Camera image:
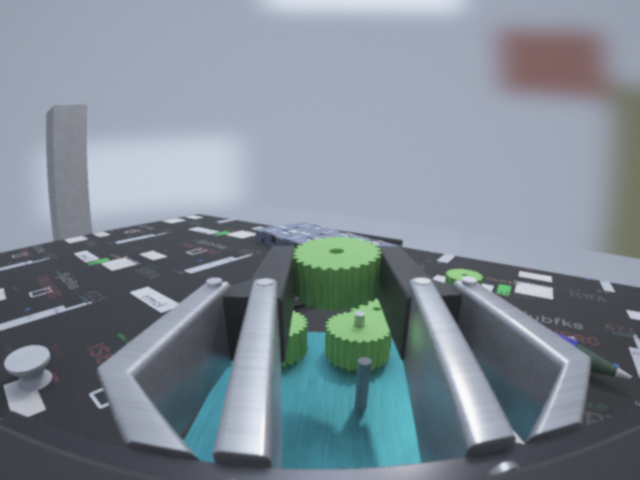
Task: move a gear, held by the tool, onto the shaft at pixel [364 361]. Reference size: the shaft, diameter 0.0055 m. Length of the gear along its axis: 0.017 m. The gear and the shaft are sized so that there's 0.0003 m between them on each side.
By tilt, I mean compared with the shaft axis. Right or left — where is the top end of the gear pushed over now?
It is pushed over to the left.
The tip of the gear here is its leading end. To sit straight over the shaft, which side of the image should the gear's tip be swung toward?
Left
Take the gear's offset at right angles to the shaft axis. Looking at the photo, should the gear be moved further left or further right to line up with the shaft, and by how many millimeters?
Further right, 13 mm
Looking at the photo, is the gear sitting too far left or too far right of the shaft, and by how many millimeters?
Too far left, 13 mm
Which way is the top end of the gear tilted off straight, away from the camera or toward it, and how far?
Toward the camera, 7 degrees
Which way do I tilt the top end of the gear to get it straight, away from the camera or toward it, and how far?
Away from the camera, 7 degrees
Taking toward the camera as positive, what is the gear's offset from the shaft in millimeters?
-16 mm
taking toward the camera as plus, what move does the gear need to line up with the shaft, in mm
+16 mm
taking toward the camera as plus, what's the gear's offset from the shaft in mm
-16 mm
